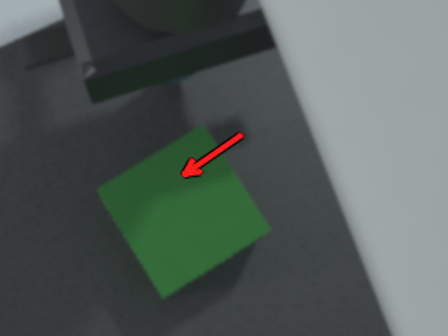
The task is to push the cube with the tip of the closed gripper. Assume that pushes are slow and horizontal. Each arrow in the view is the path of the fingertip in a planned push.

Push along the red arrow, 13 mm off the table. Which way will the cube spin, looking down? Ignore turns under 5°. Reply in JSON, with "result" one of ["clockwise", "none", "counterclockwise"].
{"result": "counterclockwise"}
